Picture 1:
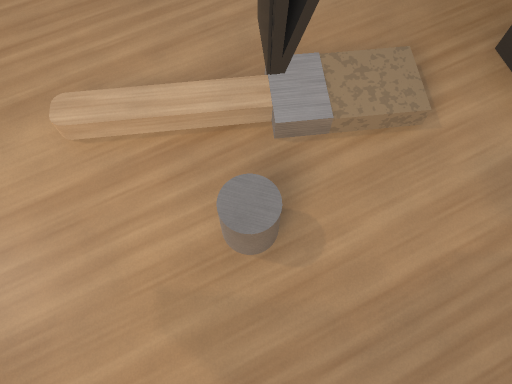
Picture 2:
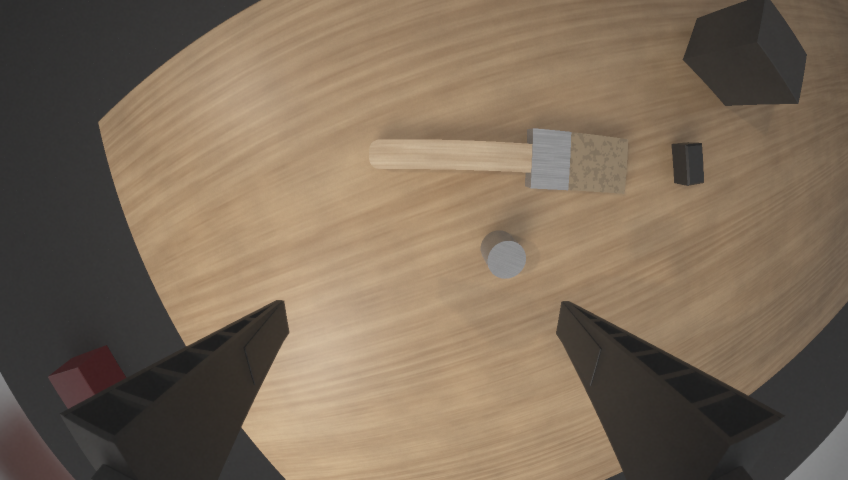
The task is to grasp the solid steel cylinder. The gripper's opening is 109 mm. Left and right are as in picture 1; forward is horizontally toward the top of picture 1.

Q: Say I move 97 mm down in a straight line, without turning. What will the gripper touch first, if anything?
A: The solid steel cylinder
